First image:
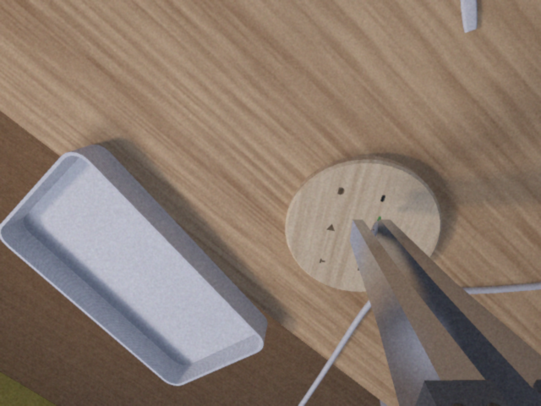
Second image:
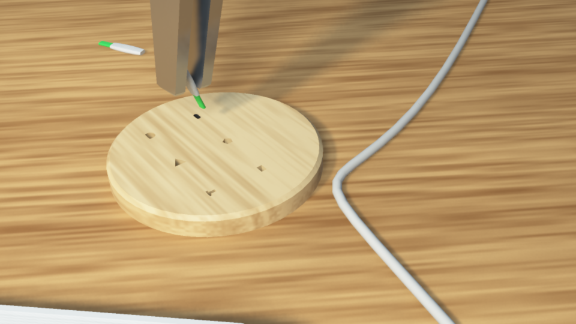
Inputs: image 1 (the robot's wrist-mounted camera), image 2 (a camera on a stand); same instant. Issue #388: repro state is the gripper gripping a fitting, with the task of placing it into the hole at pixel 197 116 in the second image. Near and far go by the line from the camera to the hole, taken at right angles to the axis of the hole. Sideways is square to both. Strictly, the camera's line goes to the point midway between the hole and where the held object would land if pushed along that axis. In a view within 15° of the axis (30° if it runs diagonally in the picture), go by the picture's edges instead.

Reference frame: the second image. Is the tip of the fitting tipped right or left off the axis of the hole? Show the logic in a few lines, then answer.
Tip at [202, 106]
20 mm back along its center line: [187, 80]
If it were straight, that would be at [198, 73]
The difference has a component of 11.7 px left
At about 1.99 px/mm, that's 11.7 / 1.99 = 5.9 mm
Its back end leans asin(5.9 / 20) = 17° that way, so its tip points right
Final answer: Right

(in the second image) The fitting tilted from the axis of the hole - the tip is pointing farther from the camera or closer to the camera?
Farther

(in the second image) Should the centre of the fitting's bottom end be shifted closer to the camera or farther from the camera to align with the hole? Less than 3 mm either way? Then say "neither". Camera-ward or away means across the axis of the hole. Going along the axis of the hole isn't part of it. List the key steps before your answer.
The second image: tip at [202, 106], hole at [197, 116]
The first image: tip at [379, 219], hole at [383, 198]
Let g be the gap along the axis, d the offset away from the second image's camera, and s the offset to the right in the second image
s ≈ 3.5 mm
In the second image it looks 4.6 mm out along the axis: 0.84 g + 0.54 d = 4.6
In the first image it looks -7.6 mm across the axis (right is positive): 0.92 d + 0.39 s = -7.6
Solving: g = 11.7 mm, d = -9.7 mm
Final answer: Farther

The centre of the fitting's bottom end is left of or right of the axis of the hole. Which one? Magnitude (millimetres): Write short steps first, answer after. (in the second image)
Tip at [202, 106], hole at [197, 116]
Gap along the axis ≈ 11.7 mm
Pushed straight in, it lands at [204, 125]
Its miss has a component of 6.6 px right
Scale that way ≈ 1.86 px/mm
Offset = 6.6 / 1.86 = 3.5 mm
Final answer: Right, 3.5 mm

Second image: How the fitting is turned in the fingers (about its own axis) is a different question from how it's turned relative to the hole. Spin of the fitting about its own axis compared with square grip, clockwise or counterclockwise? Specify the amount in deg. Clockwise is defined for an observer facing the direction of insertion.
Hard to tell from this view: probably between 8° clockwise and 27° counterclockwise. I'd look again from closer, or from another side.

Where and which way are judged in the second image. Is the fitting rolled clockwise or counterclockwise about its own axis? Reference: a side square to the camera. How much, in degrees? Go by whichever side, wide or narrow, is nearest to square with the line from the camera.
Unclear from this view: somewhere between 10° counterclockwise and 62° counterclockwise. A closer look or another angle would help.
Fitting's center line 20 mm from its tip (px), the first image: [374, 231]
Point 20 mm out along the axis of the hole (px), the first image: [389, 211]
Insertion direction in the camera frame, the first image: [0.15, -0.41, 0.90]
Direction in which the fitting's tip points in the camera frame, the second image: [0.28, 0.62, 0.73]
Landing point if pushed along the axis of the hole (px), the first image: [376, 211]
